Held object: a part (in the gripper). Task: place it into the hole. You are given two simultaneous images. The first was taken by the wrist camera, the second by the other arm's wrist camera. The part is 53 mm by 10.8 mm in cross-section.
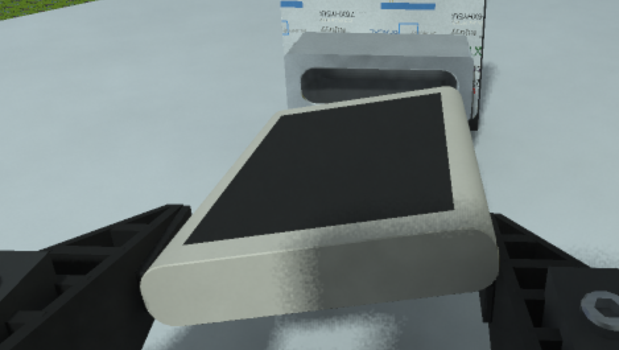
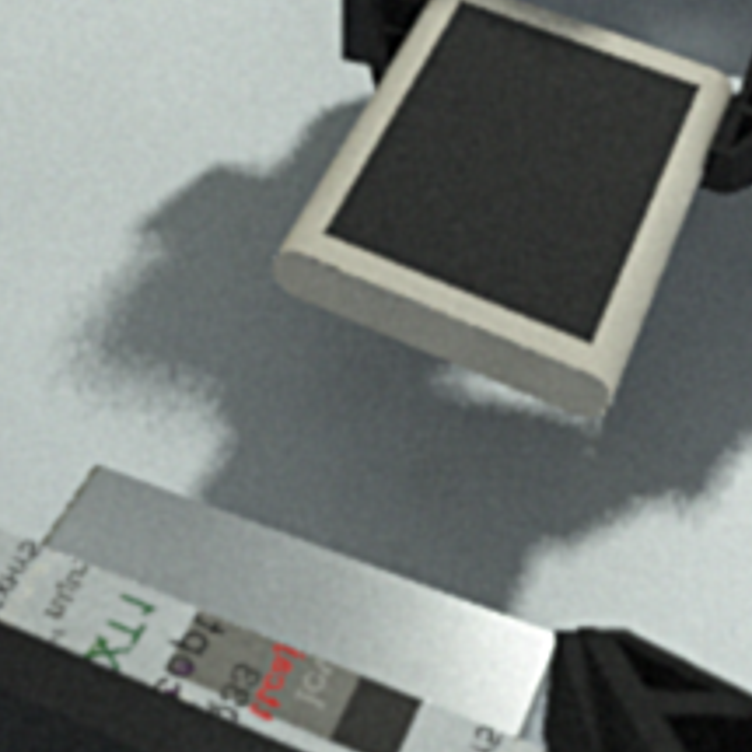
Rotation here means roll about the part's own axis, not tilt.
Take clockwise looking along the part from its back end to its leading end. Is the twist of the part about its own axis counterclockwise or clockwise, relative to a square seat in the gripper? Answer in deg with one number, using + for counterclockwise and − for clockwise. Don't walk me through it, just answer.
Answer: 10
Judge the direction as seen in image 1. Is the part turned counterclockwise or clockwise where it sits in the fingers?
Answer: Counterclockwise
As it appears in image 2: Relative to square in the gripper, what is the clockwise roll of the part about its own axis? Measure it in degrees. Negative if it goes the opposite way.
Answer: 10
